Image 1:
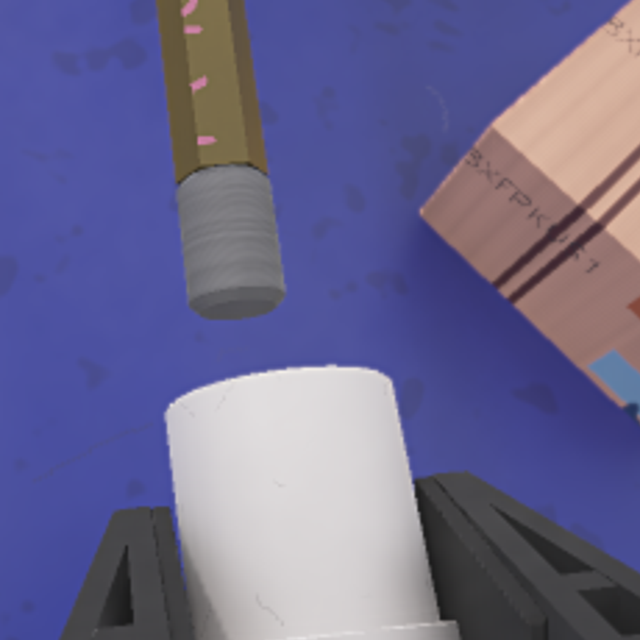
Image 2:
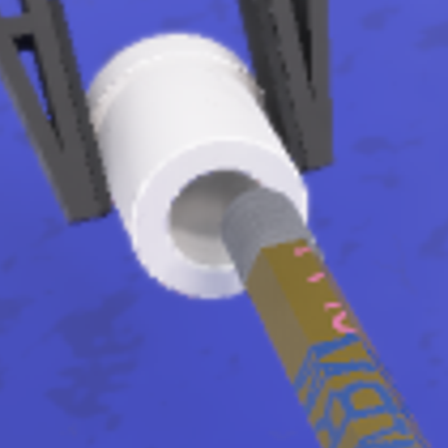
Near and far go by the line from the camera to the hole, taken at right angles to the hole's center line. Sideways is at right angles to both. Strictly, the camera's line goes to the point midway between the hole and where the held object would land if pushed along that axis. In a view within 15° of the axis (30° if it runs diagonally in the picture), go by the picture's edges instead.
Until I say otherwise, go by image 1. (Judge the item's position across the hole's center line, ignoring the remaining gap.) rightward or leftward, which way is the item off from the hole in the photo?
leftward
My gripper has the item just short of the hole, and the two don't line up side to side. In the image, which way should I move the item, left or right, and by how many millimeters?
Right, 2.6 mm
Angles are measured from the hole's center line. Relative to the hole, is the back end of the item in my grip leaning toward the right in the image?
Yes
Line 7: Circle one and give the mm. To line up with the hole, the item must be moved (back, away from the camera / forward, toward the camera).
Back, away from the camera, 4.0 mm
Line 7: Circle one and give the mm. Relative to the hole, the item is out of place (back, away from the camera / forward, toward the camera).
Forward, toward the camera, 4.0 mm
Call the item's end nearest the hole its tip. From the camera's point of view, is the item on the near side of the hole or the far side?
The near side.
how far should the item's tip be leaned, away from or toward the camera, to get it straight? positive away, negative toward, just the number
-3°
